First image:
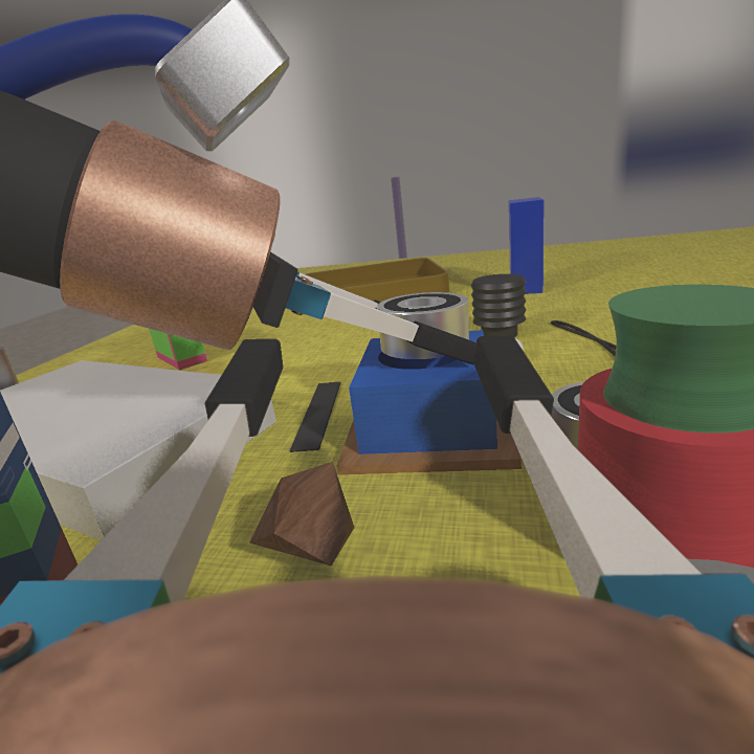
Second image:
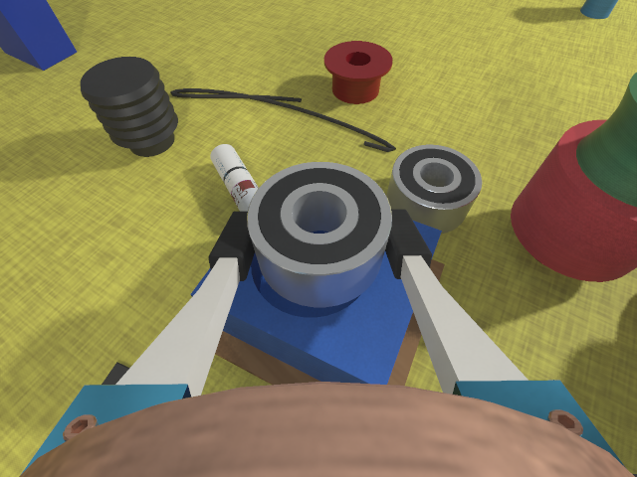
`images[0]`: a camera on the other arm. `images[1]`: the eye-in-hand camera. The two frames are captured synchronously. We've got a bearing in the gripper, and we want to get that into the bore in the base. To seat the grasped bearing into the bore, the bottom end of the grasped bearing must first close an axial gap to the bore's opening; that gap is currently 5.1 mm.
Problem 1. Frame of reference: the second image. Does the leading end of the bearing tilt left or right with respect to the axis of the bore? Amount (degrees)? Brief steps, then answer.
Leading end at [320, 249]
20 mm back along its center line: [319, 212]
If it were straight, that would be at [319, 214]
The difference has a component of 0.1 px left
At about 3.41 px/mm, that's 0.1 / 3.41 = 0.0 mm
Its rear end leans asin(0.0 / 20) = 0° that way
Answer: 0°
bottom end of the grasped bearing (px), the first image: [424, 344]
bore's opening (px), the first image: [421, 353]
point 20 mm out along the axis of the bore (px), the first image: [417, 313]
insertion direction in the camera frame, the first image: [0.12, 0.92, 0.37]
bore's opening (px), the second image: [311, 259]
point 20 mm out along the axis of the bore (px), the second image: [309, 226]
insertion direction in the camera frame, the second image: [0.01, 0.55, 0.84]
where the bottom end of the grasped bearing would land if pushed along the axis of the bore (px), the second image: [320, 257]
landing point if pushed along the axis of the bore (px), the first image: [425, 354]
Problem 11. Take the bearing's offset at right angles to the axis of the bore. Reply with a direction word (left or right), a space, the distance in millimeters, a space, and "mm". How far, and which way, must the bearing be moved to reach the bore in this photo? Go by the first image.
left 2.1 mm
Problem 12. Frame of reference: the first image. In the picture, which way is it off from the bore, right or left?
right
